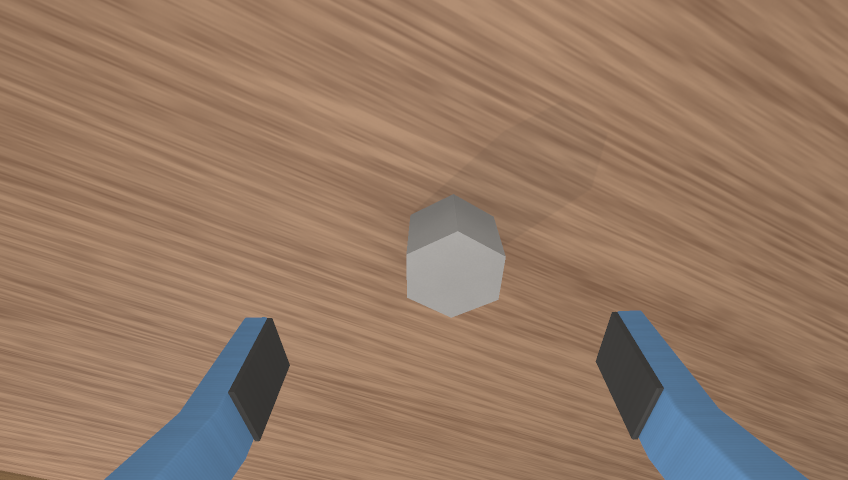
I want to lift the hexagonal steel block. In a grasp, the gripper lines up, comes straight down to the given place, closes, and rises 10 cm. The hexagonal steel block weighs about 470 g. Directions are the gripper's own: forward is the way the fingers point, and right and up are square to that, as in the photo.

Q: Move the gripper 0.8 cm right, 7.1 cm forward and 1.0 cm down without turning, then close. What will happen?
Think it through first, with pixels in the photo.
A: Open fingertips: (356, 238) and (553, 233)
Their height above the table: 2.3 cm
Way in: clear.
The fingers overlap it by 1.3 cm from their tips.
Width at the pads: 4.3 cm
Once gripped, the pads press on it head-on.
Weight: about 470 g
Center of mass: (452, 255), 1.5 cm horizontally from the middle of where it's gripped
The pads can hold that.
Answer: It's held firmly, and lifts cleanly.

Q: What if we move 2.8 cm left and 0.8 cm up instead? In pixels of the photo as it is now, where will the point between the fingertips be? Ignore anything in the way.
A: (339, 322)

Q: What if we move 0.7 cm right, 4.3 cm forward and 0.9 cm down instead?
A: (455, 272)

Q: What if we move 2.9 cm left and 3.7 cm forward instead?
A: (361, 264)

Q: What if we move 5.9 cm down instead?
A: (442, 447)

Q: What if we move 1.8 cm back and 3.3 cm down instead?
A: (442, 464)

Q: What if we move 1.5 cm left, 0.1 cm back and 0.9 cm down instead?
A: (391, 365)
